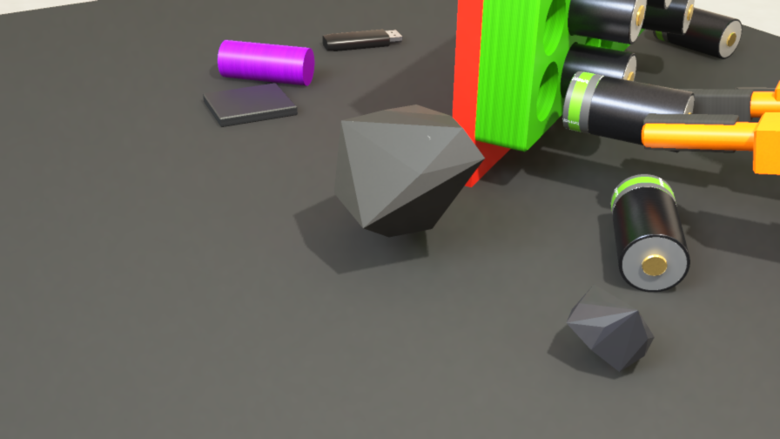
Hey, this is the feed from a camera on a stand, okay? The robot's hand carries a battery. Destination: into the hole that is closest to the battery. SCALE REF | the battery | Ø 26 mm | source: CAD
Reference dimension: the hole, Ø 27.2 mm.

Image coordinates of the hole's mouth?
[547, 91]
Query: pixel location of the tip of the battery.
[572, 100]
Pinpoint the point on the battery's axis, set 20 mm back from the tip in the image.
[616, 108]
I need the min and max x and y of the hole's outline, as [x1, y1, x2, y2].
[536, 61, 558, 121]
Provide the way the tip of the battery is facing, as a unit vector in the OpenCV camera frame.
[-0.87, -0.25, 0.42]
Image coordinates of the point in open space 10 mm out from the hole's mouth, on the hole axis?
[568, 95]
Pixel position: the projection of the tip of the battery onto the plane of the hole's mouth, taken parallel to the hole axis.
[547, 95]
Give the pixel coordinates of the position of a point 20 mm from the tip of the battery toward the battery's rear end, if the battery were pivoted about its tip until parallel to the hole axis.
[616, 108]
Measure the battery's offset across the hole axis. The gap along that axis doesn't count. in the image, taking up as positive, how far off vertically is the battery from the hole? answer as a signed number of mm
-2 mm
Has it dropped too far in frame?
Yes
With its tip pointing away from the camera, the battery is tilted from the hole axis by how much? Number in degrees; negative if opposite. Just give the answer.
0
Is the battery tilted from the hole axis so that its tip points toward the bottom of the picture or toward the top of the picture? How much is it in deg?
0°
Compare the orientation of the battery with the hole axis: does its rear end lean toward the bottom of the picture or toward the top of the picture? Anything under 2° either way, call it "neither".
neither
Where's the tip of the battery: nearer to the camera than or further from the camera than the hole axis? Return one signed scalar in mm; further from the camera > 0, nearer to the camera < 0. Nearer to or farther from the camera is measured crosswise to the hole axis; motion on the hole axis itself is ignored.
+1
